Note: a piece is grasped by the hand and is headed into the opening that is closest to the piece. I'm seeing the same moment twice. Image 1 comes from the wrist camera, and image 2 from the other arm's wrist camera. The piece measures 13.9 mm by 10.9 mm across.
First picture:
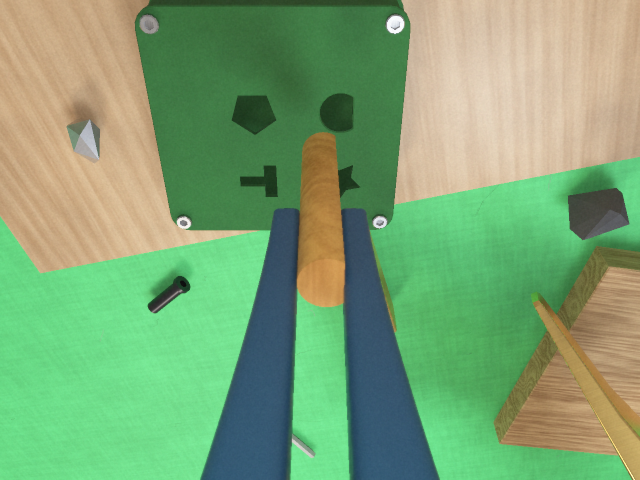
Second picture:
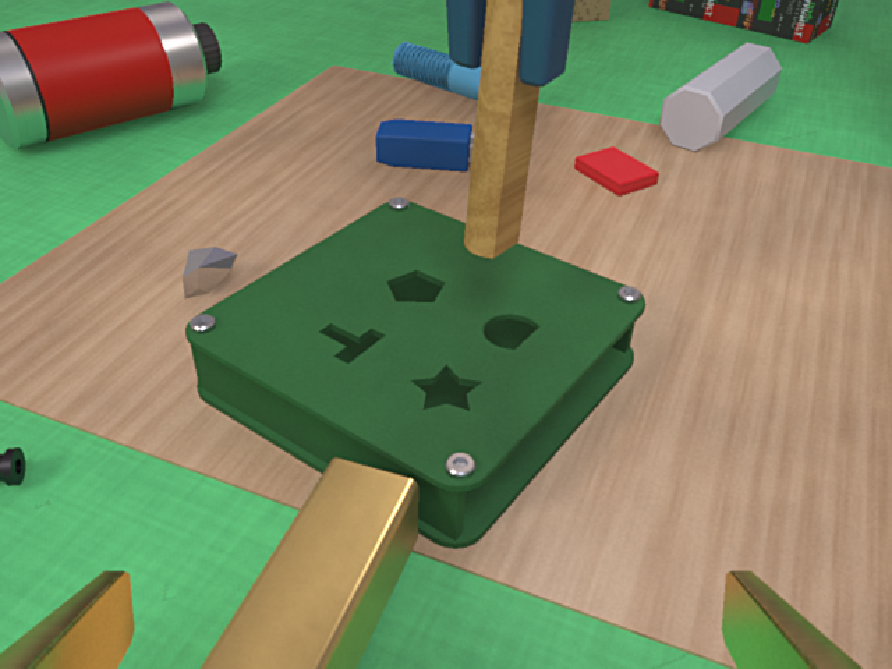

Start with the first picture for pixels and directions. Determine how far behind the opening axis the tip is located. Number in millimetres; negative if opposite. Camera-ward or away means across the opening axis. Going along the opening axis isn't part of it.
1.9

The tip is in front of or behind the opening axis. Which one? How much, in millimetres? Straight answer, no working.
1.9 mm behind

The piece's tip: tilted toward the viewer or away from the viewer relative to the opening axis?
Away

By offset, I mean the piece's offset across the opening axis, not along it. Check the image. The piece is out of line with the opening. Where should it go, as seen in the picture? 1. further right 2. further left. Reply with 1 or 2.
1

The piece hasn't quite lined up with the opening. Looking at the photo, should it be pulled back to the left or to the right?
It should be pulled back to the right.
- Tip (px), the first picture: (323, 151)
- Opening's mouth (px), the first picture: (340, 113)
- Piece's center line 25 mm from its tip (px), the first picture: (324, 187)
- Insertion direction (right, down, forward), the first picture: [0.00, -0.61, 0.79]
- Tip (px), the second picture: (492, 244)
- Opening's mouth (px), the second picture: (512, 330)
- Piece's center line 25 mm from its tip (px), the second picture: (504, 146)
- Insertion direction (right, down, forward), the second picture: [-0.03, 0.79, 0.61]
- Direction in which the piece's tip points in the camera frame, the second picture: [-0.07, 0.82, 0.57]
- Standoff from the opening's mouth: 24.6 mm
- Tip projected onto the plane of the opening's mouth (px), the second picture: (486, 325)
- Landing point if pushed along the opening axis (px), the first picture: (322, 119)

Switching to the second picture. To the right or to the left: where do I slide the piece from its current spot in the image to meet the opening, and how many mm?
To the right, 6.7 mm

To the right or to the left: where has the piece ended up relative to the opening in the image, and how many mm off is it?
To the left, 6.7 mm

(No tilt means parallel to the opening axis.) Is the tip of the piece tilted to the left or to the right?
The tip is tilted to the left.

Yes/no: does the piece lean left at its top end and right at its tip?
no
